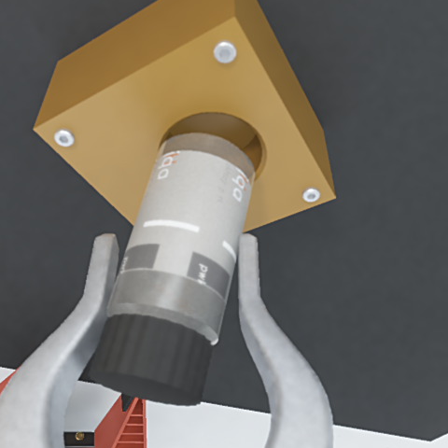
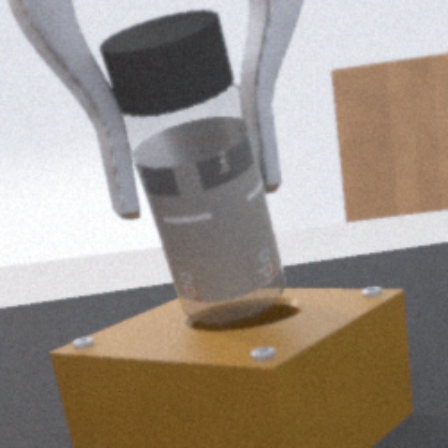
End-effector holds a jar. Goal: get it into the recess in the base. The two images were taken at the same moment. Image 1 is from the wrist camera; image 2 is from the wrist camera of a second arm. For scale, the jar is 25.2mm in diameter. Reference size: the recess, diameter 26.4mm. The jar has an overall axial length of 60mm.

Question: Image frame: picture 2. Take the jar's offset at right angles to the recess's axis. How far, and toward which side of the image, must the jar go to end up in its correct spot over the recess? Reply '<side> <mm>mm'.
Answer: right 1.7mm
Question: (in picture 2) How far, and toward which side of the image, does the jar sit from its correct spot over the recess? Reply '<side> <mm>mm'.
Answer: left 1.7mm
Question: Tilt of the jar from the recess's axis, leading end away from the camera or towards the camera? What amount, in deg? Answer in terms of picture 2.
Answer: 16 deg away
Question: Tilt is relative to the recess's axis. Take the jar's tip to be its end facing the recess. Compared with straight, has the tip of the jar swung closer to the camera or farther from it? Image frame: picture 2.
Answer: farther
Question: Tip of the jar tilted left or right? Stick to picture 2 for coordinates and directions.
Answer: Right
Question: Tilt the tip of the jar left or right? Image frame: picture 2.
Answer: Left
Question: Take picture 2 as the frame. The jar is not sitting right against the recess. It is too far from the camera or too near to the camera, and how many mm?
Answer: Too far from the camera, by 1.1 mm.
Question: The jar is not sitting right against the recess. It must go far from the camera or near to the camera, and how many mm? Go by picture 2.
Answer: Near to the camera, by 1.1 mm.
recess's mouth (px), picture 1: [212, 157]
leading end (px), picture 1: [208, 161]
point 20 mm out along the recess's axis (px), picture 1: [211, 212]
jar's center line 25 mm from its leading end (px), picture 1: [184, 244]
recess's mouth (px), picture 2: [244, 313]
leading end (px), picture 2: [235, 300]
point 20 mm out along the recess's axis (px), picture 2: [231, 227]
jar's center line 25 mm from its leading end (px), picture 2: [207, 200]
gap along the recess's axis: 3.2 mm
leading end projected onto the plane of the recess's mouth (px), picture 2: [237, 313]
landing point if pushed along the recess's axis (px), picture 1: [208, 152]
